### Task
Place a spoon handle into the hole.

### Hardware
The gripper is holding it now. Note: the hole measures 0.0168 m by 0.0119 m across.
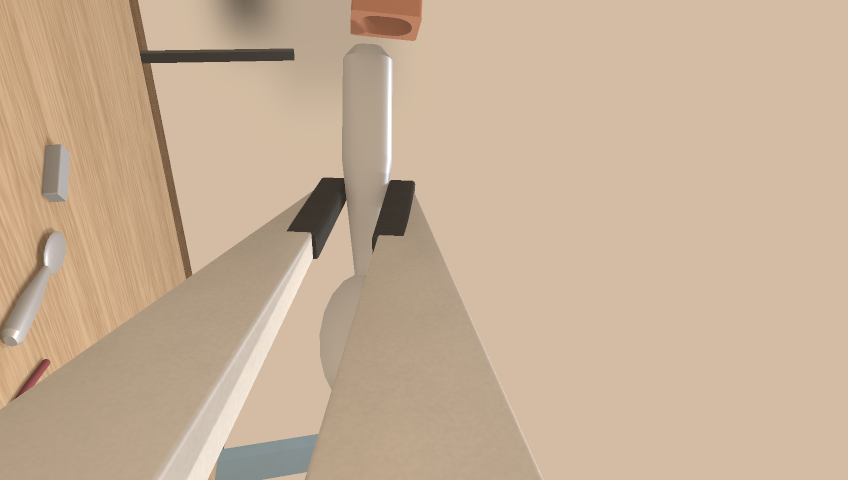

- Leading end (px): (367, 48)
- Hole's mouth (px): (385, 26)
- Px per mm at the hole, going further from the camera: 1.5
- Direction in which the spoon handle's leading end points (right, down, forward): [0.00, -1.00, 0.08]
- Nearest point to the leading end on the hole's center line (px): (384, 41)
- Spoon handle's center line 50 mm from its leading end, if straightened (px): (359, 204)
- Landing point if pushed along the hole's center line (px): (368, 33)
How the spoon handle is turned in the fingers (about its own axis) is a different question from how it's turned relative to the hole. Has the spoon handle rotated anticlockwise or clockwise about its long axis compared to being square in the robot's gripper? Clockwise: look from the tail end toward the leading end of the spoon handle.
Clockwise
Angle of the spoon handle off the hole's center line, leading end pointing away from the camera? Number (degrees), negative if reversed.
0
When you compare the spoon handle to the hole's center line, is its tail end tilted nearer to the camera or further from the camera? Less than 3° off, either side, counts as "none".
none
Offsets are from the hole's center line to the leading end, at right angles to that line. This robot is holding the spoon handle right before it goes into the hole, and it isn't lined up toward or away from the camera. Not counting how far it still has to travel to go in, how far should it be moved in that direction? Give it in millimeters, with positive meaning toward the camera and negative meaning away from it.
+6.1 mm
